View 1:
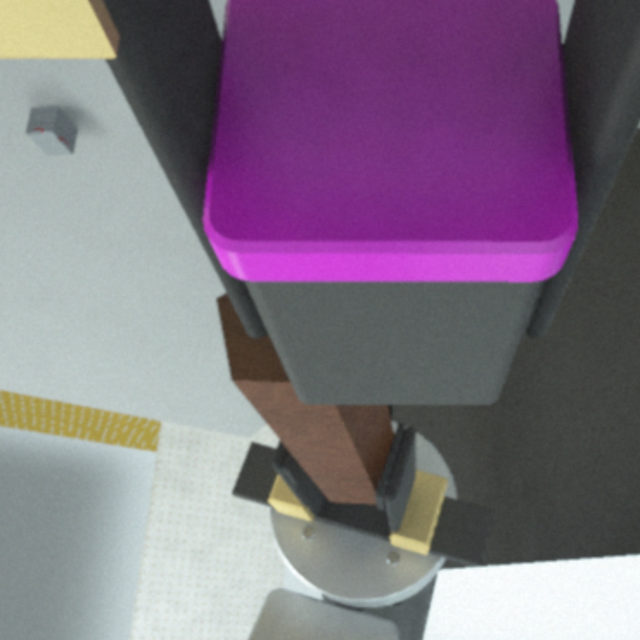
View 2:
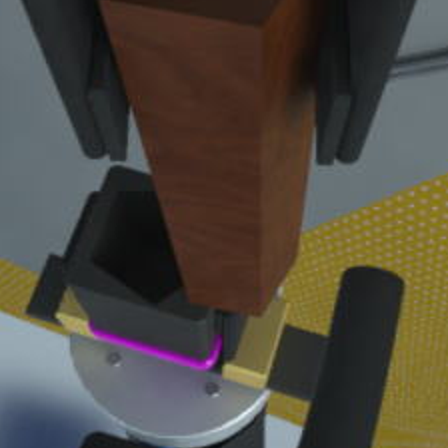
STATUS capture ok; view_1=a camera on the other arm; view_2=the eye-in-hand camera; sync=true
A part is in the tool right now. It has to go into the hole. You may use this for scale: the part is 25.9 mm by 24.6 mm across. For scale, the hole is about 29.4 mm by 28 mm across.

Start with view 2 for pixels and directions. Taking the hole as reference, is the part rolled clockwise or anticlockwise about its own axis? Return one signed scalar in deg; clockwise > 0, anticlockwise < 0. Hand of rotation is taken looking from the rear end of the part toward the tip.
-22.0
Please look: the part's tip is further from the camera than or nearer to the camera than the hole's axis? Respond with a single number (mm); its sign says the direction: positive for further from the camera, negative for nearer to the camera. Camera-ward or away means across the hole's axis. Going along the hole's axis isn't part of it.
-7.9
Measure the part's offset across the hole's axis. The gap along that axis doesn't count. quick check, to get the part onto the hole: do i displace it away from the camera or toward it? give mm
away from the camera, 7.9 mm
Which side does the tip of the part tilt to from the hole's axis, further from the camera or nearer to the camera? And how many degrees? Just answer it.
1.5 deg nearer
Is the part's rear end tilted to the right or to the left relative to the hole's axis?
left
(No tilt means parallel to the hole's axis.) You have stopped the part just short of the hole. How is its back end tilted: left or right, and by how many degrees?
Left, 2.9°
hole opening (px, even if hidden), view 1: [398, 318]
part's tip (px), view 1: [286, 322]
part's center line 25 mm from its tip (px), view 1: [316, 383]
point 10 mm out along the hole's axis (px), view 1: [399, 346]
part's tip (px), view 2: [236, 265]
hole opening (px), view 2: [155, 241]
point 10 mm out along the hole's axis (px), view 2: [151, 223]
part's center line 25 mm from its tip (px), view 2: [232, 216]
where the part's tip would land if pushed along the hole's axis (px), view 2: [236, 266]
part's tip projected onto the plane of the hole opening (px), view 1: [285, 319]
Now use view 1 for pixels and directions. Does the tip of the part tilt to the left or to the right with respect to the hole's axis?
left
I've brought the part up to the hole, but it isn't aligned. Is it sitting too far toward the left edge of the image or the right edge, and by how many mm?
The left edge, 18.9 mm
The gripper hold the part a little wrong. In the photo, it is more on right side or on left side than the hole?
Left side
